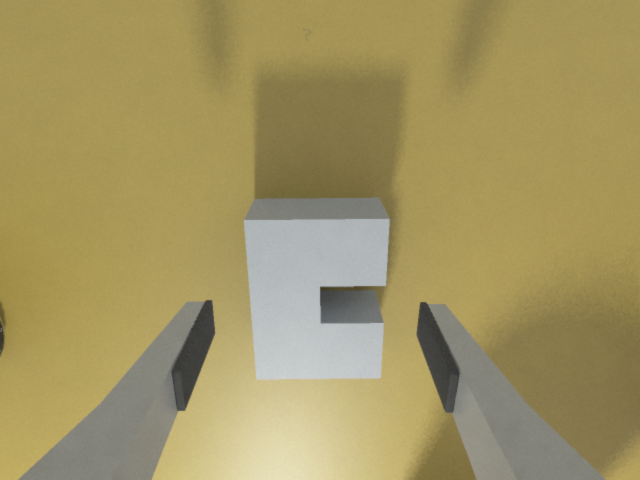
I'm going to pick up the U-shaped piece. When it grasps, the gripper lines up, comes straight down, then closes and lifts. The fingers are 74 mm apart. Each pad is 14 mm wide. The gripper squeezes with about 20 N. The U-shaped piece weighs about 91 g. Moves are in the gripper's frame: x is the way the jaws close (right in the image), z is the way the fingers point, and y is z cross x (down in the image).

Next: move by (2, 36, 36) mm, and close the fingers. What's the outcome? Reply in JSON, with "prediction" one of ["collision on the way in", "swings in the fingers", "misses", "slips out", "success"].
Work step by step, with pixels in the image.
Open fingertips: (241, 341) and (397, 342)
Their height above the table: 10 mm
Way in: clear.
The fingers overlap it by 19 mm from their tips.
Width at the pads: 54 mm
Once gripped, the pads press on it head-on.
Weight: about 91 g
Center of mass: (313, 288), 33 mm horizontally from the middle of where it's gripped
The pads can hold that.
Answer: {"prediction": "success"}
